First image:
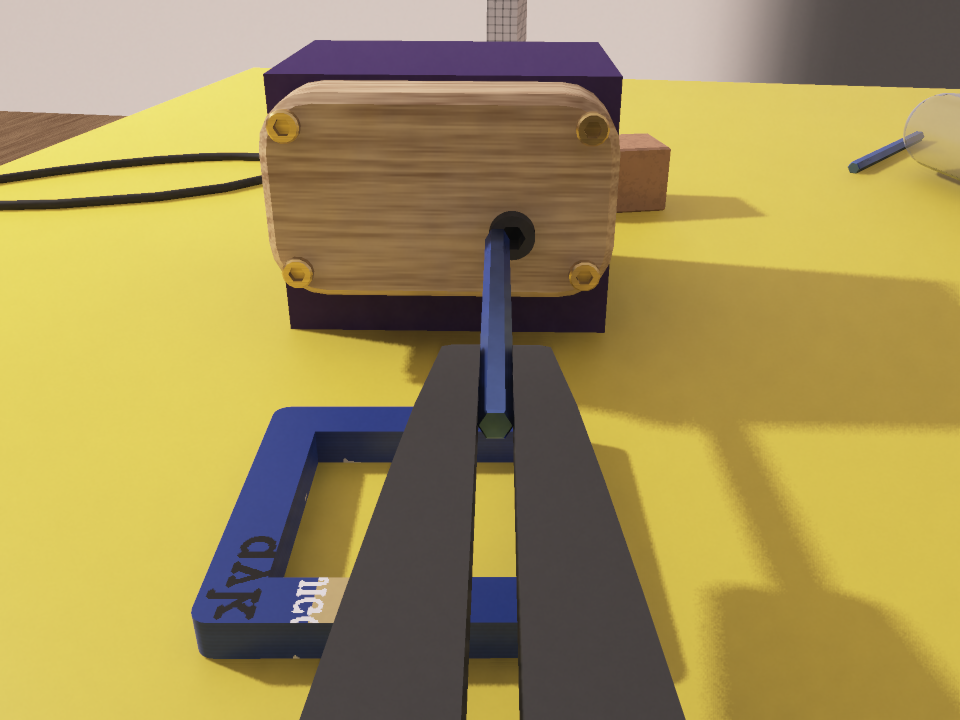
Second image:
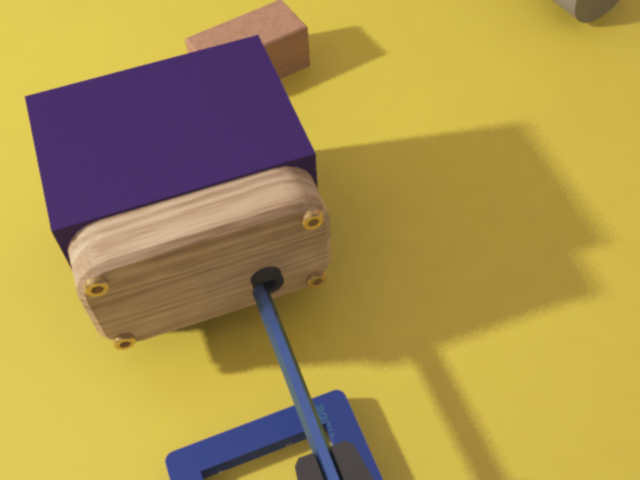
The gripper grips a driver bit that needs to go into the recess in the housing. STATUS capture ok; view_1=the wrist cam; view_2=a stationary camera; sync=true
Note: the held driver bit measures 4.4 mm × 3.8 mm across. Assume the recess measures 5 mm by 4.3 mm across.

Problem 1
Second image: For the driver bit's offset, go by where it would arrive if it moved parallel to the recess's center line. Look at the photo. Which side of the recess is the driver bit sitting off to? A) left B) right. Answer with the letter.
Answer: A
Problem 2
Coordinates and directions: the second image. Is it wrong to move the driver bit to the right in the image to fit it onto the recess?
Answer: No
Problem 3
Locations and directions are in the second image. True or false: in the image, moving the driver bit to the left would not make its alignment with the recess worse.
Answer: False
